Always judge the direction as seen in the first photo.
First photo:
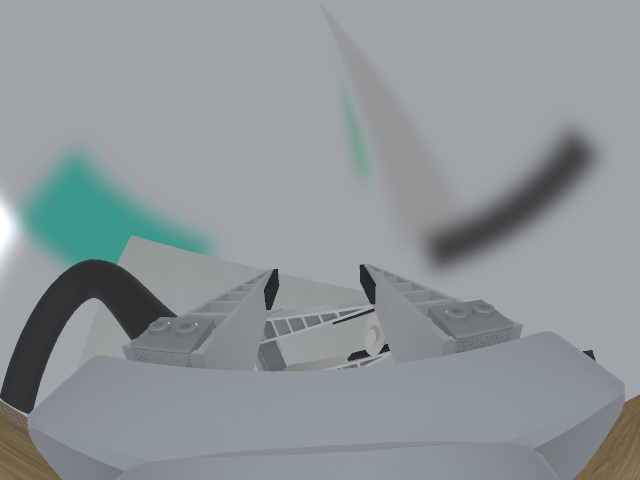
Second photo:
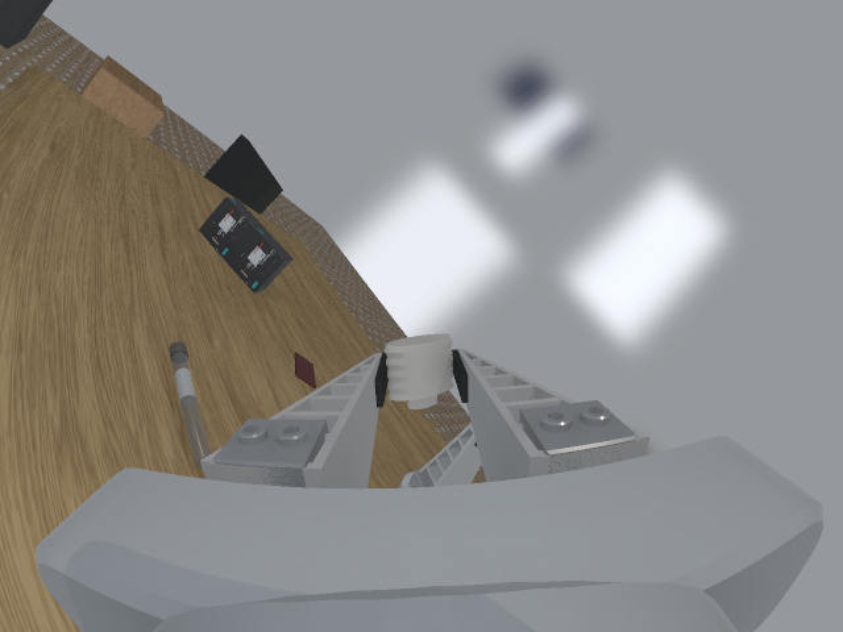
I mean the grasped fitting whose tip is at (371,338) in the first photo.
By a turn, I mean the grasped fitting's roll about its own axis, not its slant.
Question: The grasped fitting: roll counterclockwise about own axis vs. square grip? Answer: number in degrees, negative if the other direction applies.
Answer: -27

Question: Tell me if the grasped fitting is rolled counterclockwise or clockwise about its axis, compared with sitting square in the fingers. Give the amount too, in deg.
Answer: 27° clockwise
